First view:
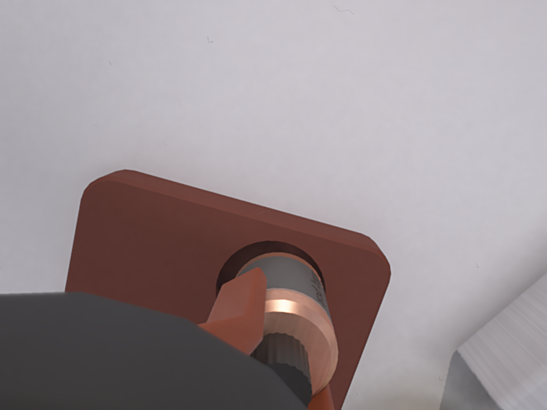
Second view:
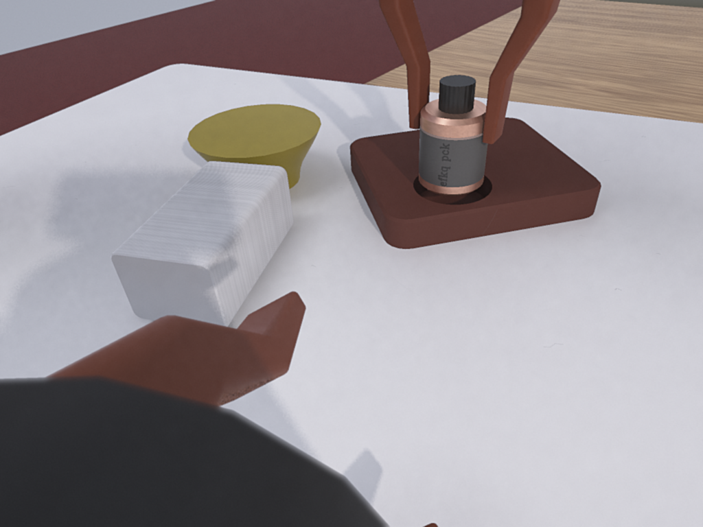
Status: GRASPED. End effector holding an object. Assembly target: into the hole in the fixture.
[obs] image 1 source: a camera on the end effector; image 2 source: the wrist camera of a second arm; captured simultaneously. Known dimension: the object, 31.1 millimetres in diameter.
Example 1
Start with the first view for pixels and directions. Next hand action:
It's lined up and straight, so push it straight in.
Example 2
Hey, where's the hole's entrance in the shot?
(270, 292)
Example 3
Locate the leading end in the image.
(277, 293)
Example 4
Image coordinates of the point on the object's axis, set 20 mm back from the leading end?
(277, 323)
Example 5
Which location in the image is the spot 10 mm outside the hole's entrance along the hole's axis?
(270, 306)
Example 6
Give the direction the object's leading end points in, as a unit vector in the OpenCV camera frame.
[0.00, -0.23, 0.97]
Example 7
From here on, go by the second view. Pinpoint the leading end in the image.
(450, 181)
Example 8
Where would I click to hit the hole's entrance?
(452, 184)
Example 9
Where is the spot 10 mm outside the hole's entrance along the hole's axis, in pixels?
(453, 166)
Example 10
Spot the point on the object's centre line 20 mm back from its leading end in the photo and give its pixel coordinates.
(453, 143)
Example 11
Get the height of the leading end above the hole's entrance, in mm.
2.9
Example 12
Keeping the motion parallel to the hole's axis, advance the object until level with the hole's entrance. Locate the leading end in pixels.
(450, 187)
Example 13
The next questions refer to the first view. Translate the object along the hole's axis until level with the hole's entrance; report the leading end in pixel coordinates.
(277, 289)
